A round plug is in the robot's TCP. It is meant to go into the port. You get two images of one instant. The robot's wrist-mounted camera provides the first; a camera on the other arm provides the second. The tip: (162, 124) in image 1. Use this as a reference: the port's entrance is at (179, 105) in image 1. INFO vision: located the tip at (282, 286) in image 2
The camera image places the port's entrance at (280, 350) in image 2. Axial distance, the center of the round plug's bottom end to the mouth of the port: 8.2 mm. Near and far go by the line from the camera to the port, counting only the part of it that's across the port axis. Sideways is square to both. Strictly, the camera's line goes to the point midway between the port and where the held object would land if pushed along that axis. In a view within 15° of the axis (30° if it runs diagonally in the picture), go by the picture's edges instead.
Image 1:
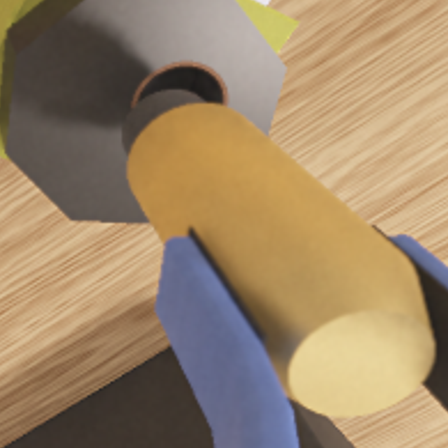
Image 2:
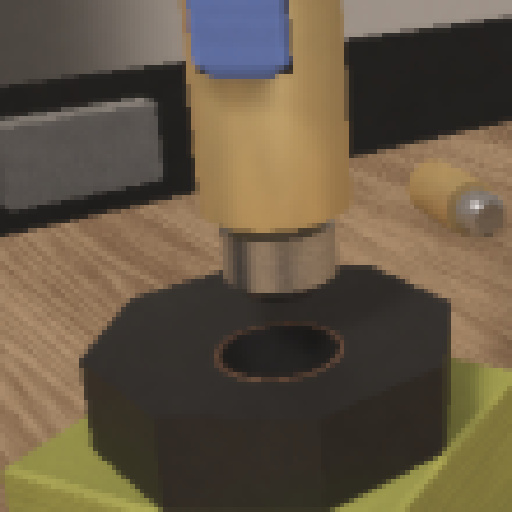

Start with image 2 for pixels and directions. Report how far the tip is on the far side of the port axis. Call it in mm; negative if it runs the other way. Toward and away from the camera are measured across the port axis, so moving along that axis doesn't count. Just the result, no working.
+6.9

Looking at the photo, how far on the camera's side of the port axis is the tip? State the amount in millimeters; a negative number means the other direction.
-6.9

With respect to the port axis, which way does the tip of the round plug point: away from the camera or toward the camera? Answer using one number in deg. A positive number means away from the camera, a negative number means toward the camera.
0

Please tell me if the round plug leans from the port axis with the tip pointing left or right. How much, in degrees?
0°

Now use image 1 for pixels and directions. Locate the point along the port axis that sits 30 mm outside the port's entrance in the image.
(258, 188)

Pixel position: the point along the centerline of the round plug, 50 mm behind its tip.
(336, 336)

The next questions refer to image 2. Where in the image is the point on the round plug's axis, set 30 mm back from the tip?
(269, 107)

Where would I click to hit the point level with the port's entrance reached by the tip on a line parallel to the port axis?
(285, 331)

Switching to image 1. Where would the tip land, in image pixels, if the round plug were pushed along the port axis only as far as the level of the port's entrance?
(147, 106)
